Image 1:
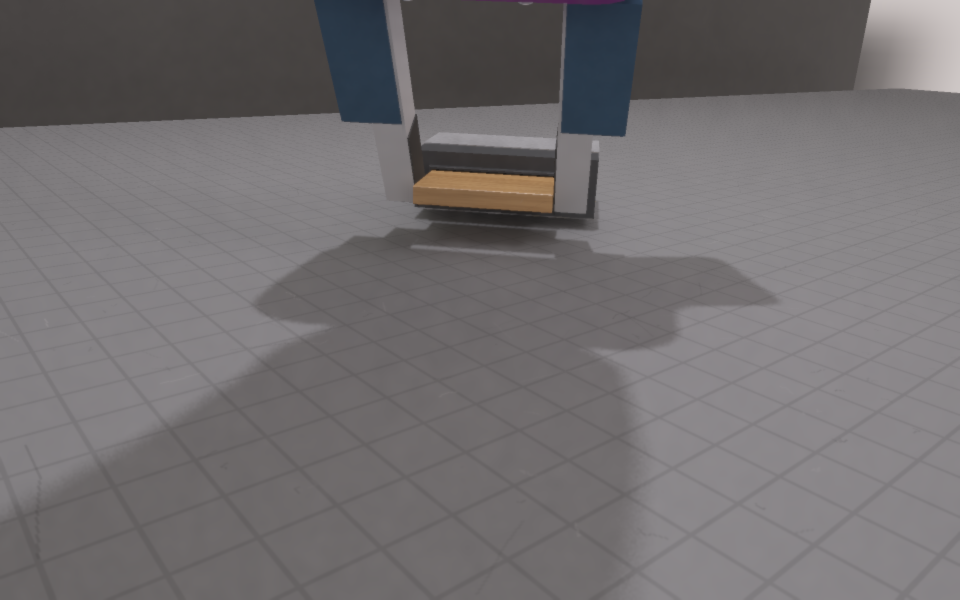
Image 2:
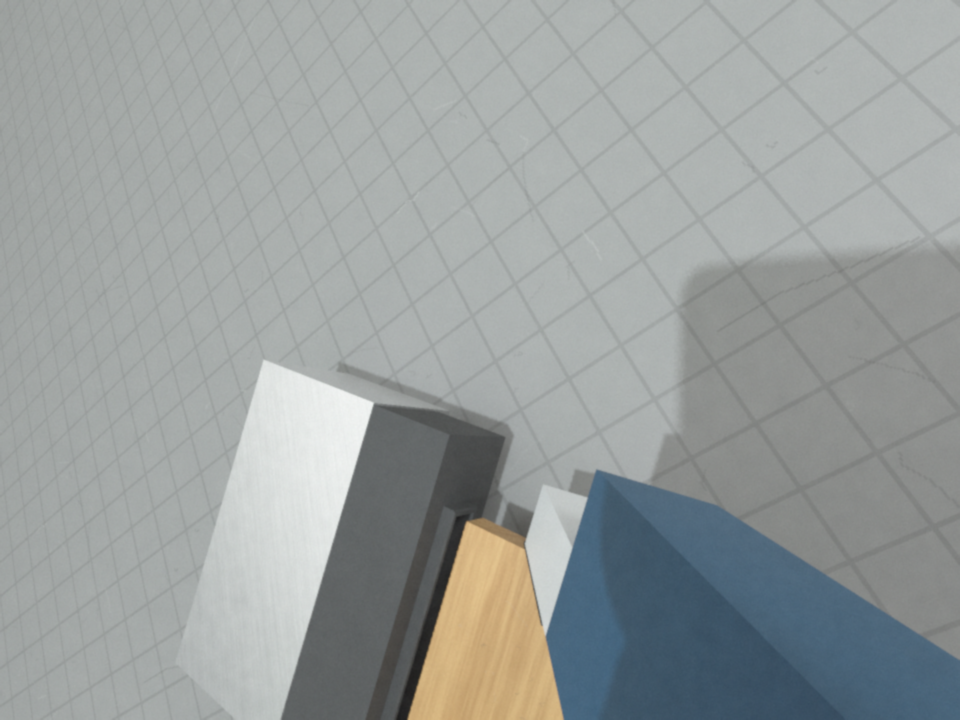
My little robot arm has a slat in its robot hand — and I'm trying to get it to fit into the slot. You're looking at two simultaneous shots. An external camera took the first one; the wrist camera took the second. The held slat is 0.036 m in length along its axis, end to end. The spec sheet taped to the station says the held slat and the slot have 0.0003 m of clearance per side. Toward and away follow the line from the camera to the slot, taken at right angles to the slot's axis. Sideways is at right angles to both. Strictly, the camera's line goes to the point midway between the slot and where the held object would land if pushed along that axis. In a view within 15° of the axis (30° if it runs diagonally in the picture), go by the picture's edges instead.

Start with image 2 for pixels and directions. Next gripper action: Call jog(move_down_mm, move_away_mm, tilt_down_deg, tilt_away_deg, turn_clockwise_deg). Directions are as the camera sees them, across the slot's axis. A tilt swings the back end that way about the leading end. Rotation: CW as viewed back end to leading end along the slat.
jog(0.2, 0.2, 0, 0, 0)
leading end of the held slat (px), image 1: (493, 182)
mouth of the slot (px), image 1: (493, 181)
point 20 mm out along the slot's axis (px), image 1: (487, 190)
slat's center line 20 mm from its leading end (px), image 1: (487, 191)
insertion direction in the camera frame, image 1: [0.13, -0.34, 0.93]
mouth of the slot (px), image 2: (429, 634)
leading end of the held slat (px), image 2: (438, 638)
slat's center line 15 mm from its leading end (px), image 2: (498, 677)
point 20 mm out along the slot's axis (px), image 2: (510, 685)
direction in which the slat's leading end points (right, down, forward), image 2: [-0.83, -0.25, 0.50]
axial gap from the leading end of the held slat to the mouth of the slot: 2.4 mm
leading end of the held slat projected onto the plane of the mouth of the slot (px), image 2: (429, 633)
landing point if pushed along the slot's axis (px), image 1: (494, 181)
